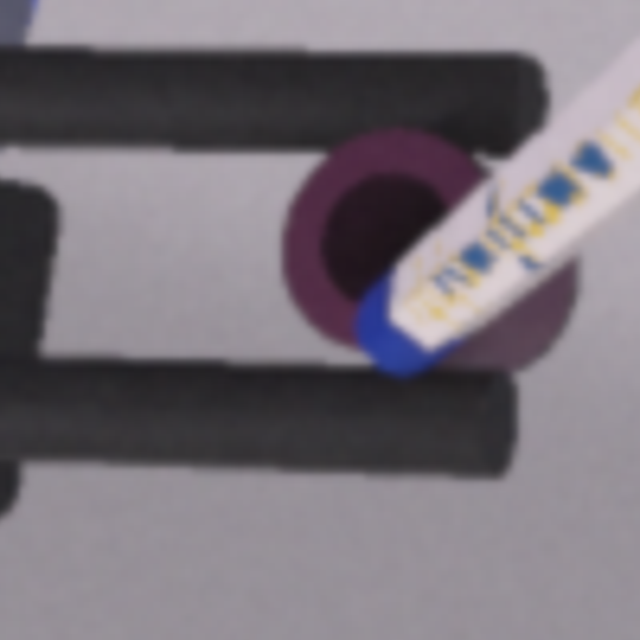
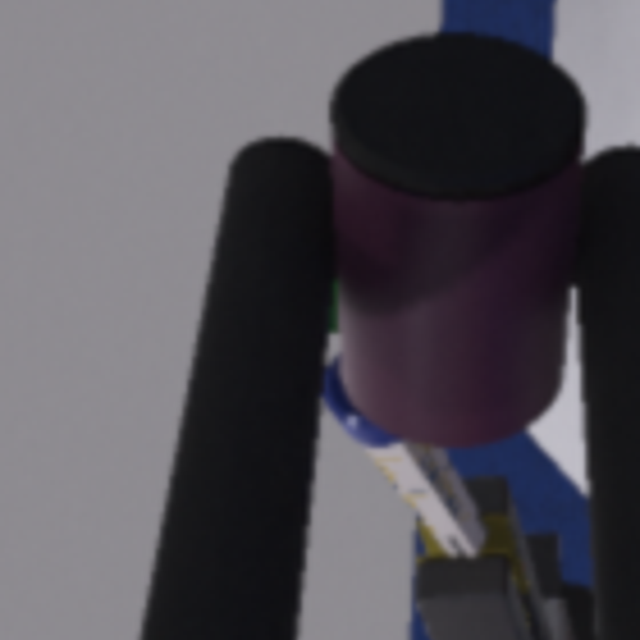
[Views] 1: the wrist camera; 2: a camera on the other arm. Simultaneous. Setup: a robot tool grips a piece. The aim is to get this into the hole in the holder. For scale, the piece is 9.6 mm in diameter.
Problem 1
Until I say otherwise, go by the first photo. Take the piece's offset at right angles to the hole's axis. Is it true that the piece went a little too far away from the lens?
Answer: No
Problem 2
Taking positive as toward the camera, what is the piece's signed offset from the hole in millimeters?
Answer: +9.2 mm
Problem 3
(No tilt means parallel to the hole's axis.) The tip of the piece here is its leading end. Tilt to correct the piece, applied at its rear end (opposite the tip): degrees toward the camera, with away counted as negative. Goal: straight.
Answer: -28°
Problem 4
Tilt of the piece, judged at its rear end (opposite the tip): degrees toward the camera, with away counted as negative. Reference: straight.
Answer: 28°
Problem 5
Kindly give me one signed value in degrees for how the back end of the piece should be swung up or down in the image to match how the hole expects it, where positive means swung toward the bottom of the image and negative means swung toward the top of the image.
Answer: +15°
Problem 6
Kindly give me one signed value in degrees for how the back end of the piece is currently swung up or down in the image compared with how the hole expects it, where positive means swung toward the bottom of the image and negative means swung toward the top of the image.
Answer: -15°
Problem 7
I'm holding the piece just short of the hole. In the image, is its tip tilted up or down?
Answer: Down
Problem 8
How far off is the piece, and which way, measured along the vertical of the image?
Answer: 7.5 mm toward the bottom
